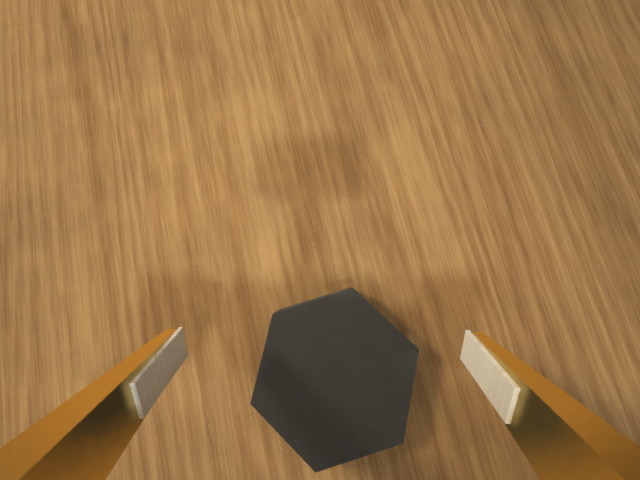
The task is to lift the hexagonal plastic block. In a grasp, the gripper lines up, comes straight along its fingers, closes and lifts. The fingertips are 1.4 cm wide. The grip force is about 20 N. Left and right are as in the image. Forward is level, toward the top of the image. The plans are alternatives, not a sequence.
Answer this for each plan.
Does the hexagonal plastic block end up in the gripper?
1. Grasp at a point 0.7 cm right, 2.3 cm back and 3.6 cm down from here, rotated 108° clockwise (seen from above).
Yes
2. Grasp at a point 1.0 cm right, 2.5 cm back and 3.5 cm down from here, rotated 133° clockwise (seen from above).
Yes
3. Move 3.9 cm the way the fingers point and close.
No
